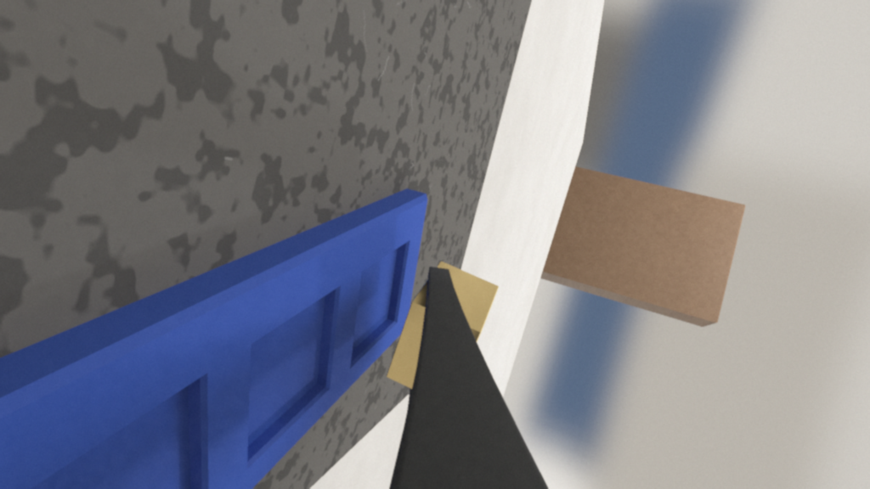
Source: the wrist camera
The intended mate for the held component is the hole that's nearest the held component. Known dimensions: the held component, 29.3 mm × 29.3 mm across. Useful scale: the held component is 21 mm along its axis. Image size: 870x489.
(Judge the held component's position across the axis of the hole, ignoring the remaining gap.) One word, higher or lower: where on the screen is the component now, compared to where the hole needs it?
lower

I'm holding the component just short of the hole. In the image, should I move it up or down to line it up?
up

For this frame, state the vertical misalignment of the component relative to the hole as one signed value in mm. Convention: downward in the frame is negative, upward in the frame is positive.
-1 mm

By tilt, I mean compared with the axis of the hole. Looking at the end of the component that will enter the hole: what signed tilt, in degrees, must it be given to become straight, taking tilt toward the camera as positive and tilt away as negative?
-10°

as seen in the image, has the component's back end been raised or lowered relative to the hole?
it's been lowered.

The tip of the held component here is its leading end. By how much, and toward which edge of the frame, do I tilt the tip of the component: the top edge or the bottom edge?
5° toward the bottom edge
